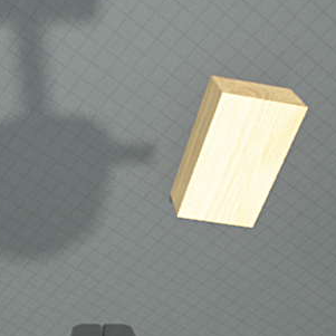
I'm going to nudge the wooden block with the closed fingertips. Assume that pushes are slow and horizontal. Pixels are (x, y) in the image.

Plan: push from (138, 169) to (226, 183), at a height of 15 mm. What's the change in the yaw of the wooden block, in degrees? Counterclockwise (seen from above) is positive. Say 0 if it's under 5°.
33

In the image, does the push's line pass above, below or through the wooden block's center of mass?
Below it

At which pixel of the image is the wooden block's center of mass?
(232, 154)

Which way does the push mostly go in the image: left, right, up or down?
right
